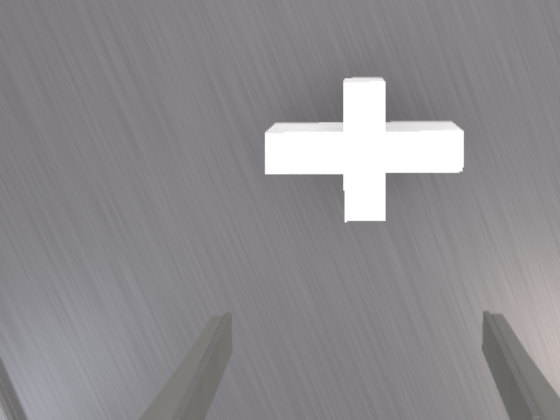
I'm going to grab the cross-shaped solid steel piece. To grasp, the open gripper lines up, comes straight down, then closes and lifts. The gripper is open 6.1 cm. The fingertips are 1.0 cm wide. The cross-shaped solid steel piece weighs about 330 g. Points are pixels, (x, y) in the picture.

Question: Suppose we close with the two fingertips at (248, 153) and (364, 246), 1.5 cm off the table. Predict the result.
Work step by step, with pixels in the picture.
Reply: Way in: clear.
The fingers overlap it by 0.9 cm from their tips.
They only catch its edge, so the first finger pushes it aside.
Answer: A finger catches its edge, and pushes it aside.
